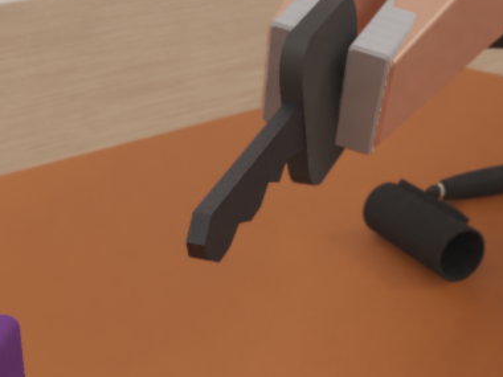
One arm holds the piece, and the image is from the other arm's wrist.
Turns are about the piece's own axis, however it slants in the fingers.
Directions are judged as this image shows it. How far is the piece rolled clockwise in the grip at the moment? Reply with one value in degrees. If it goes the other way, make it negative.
-12

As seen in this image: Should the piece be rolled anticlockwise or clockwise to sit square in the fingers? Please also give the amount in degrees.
Clockwise, 12°

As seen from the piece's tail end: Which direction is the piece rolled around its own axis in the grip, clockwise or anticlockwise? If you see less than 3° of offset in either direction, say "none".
Clockwise
